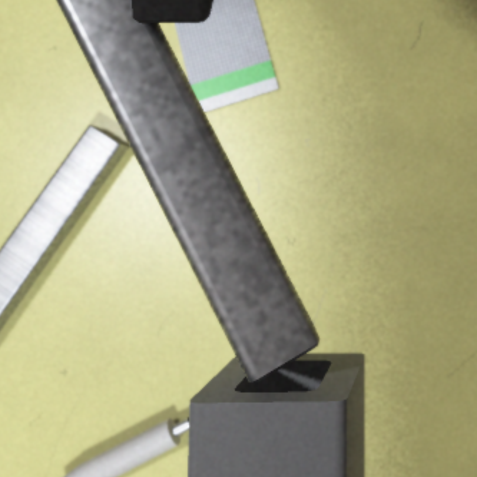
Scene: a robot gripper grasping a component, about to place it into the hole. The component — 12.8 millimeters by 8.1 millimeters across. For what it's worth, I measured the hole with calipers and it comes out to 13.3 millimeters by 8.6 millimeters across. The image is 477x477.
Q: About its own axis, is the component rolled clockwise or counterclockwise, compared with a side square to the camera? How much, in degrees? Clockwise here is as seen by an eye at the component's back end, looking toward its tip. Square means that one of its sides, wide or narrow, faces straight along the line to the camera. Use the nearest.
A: 3° clockwise
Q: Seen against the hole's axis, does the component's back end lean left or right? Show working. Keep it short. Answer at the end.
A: Tip at [285, 354]
30 mm back along its center line: [161, 112]
If it were straight, that would be at [288, 81]
The difference has a component of 127.1 px left
At about 9.11 px/mm, that's 127.1 / 9.11 = 14.0 mm
Its back end leans asin(14.0 / 30) = 28° that way, so its tip points right
So: left
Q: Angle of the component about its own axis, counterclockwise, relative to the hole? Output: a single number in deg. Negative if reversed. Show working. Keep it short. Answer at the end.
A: Across its tip, its midline runs from [250, 375] to [318, 334]
Matched to the hole, that would run from [251, 373] to [318, 336]
So it's rolled about 13° counterclockwise
So: 13
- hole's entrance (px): [285, 375]
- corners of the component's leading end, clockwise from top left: [251, 364], [315, 326], [322, 344], [250, 387]
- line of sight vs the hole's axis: 76°
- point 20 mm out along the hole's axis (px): [288, 189]
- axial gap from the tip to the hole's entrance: 2.2 mm
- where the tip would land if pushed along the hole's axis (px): [284, 375]
